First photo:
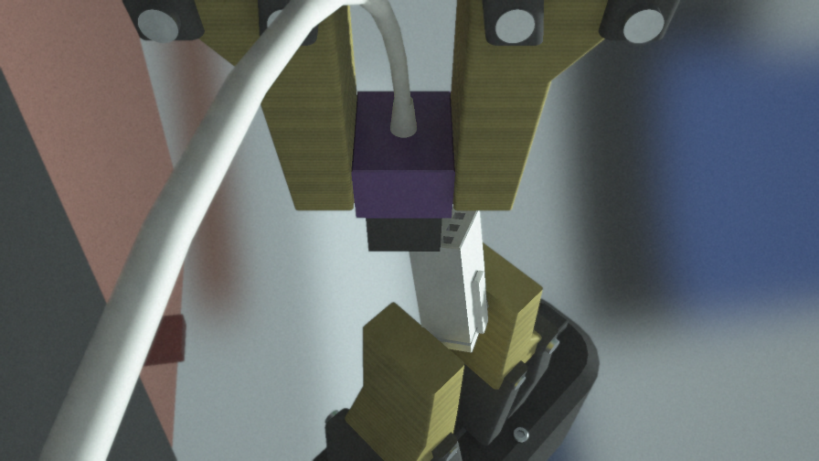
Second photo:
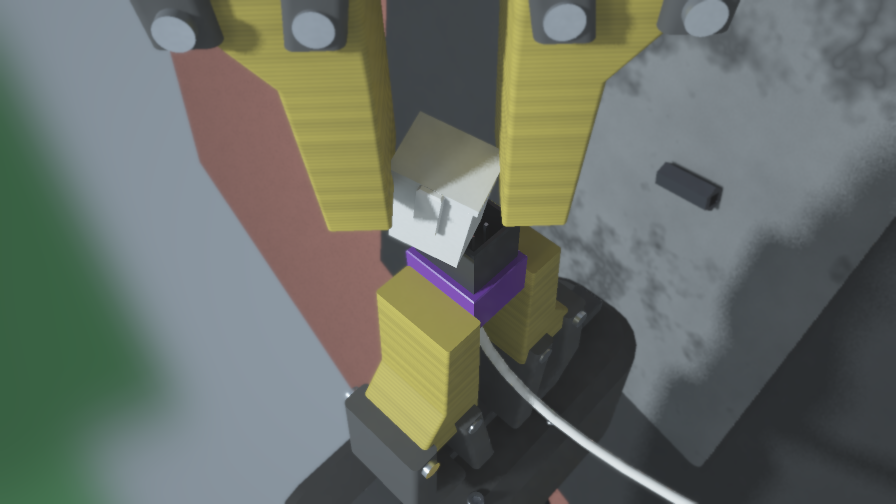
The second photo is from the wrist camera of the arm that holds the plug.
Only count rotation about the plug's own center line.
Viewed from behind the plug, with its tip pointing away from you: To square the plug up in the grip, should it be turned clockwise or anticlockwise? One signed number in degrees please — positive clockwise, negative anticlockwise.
-27
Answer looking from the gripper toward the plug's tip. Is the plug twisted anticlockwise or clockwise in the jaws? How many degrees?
27° clockwise
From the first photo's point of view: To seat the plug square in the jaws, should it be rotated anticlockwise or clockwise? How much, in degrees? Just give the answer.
27° clockwise
